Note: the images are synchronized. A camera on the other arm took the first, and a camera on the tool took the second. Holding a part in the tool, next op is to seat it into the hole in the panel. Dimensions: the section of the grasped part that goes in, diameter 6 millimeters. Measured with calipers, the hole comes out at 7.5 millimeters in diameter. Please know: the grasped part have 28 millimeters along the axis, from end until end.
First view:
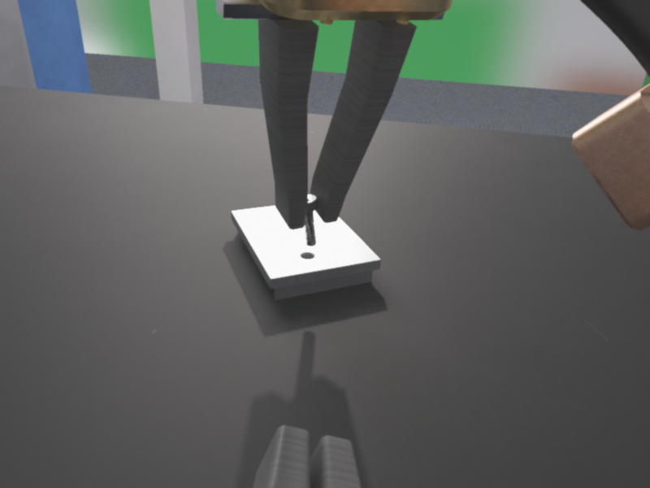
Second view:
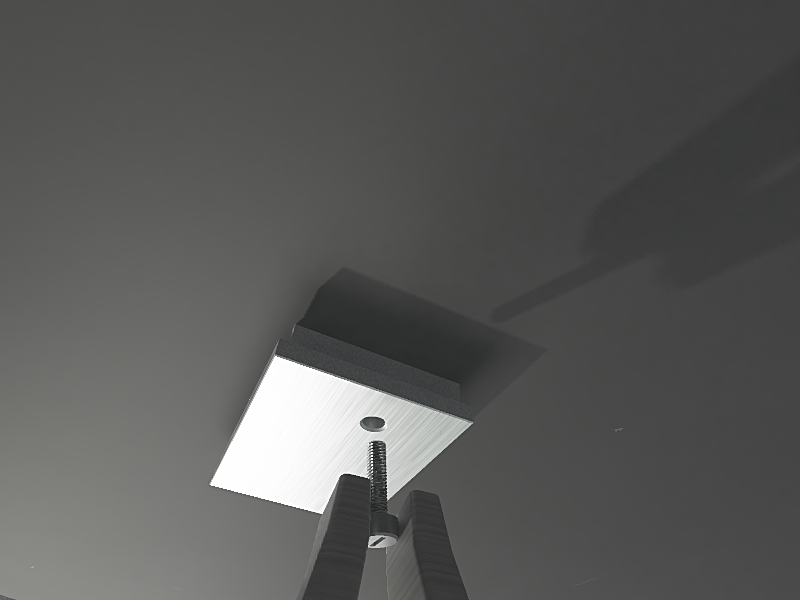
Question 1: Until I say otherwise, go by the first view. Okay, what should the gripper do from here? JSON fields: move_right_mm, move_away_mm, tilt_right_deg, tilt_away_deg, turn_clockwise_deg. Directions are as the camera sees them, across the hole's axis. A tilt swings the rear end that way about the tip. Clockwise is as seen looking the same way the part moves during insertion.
{"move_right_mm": -2.0, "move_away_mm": 4.3, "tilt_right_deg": 7, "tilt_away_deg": 1, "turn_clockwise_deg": 0}
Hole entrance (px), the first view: (307, 255)
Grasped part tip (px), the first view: (311, 244)
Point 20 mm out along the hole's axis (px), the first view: (308, 224)
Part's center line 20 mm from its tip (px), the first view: (308, 211)
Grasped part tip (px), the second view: (376, 444)
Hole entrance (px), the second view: (373, 424)
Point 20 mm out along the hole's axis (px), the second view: (367, 482)
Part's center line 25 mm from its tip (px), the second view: (377, 531)
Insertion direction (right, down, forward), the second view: [0.05, -0.68, 0.73]
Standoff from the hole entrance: 10 mm
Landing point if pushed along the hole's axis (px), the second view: (379, 416)
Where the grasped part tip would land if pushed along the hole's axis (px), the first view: (310, 259)
